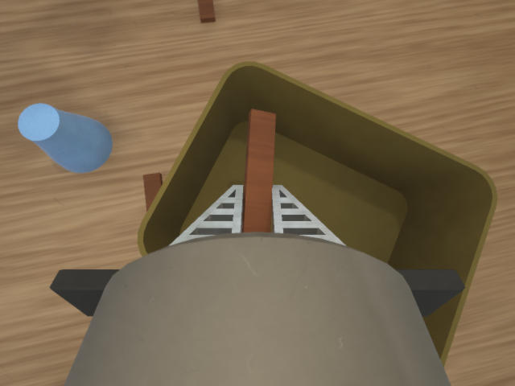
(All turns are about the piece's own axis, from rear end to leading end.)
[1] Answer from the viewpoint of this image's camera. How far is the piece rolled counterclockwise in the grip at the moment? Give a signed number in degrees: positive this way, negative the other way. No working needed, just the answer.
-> -17.2
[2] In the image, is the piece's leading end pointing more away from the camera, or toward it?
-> away
